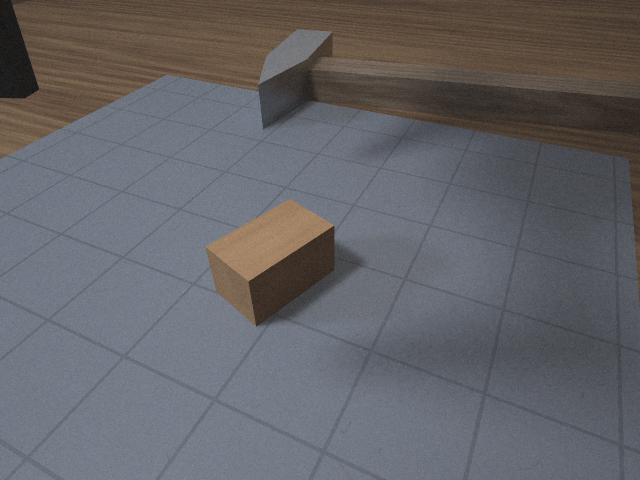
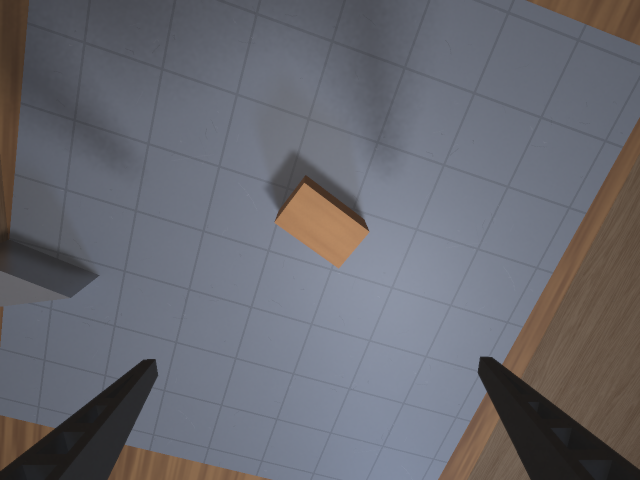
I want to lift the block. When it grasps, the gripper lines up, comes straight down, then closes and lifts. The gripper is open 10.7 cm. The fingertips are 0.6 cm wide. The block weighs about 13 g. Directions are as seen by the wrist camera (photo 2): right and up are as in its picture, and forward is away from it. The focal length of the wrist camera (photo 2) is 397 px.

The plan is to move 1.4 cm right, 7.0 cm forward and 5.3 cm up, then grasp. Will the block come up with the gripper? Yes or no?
Yes
